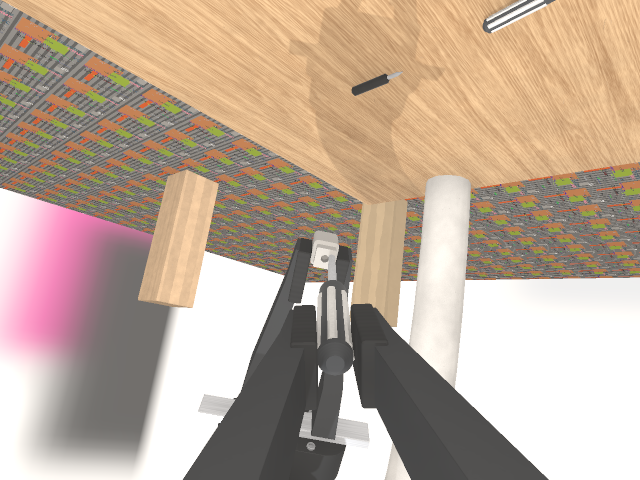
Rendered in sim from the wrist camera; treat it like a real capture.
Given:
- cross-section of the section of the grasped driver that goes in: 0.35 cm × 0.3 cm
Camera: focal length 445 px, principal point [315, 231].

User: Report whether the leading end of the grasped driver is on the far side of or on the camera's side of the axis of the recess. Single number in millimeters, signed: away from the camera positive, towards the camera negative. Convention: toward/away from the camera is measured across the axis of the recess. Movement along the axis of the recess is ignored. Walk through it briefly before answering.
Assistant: Tip at [331, 257], recess at [324, 258]
Gap along the axis ≈ 0.2 mm
Pushed straight in, it lands at [331, 257]
Its miss has a component of 1.0 px towards the camera
Scale that way ≈ 1.97 px/mm
Offset = 1.0 / 1.97 = 0.5 mm
Final answer: -0.5
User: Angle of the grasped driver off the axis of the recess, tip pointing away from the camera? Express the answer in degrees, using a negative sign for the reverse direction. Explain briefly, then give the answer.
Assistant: If it were straight, the grasped driver would be seen about 20° from end-on
It's seen about 19° from end-on
Its tail end leans 20 - 19 = 1° towards the camera, so its tip points away from the camera
Final answer: 1
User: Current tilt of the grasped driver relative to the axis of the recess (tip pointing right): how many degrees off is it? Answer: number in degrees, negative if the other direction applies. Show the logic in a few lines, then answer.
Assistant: Tip at [331, 257]
50 mm back along its center line: [333, 300]
If it were straight, that would be at [335, 304]
The difference has a component of 1.7 px left
At about 2.72 px/mm, that's 1.7 / 2.72 = 0.6 mm
Its tail end leans asin(0.6 / 50) = 1° that way, so its tip points right
Final answer: 1
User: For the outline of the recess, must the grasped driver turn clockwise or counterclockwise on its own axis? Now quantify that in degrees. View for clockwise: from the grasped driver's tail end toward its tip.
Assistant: Hard to tell from this view: probably between 28° clockwise and 6° counterclockwise. I'd look again from closer, or from another side.
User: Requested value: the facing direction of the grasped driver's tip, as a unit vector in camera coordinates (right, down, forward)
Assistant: [0.02, -0.26, 0.96]
